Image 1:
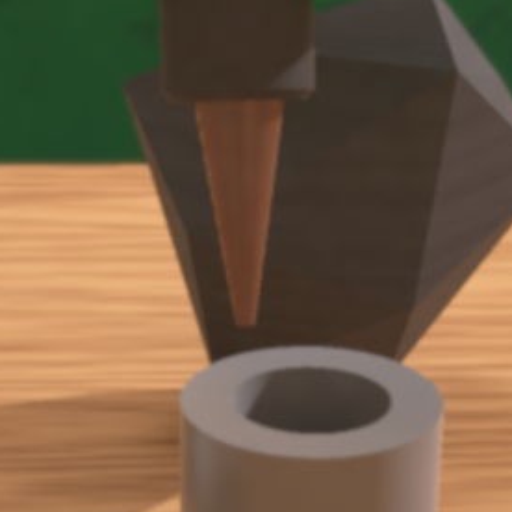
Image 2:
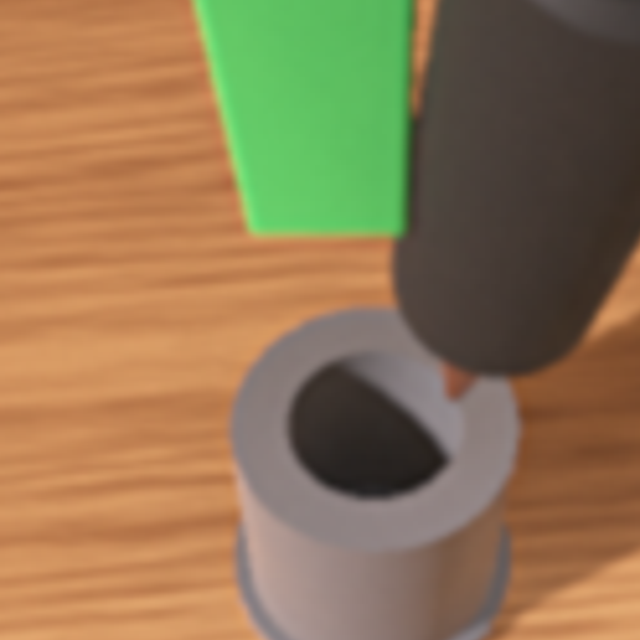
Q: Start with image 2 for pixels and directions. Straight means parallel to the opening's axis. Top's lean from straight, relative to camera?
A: 17.2° toward the camera.
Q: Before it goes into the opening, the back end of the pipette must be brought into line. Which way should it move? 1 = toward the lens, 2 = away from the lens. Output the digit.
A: 2
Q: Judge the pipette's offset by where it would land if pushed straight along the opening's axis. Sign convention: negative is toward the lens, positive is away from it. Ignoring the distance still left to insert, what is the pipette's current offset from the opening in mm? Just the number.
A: -1
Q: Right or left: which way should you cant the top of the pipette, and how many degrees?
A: Left, 4.6 degrees
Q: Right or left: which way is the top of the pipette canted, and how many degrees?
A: Right, 4.6 degrees
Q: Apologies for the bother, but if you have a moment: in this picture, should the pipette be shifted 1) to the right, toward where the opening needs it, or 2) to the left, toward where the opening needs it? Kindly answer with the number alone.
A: 2
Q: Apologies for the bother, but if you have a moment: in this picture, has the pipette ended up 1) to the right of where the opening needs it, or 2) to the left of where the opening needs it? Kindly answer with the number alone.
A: 1
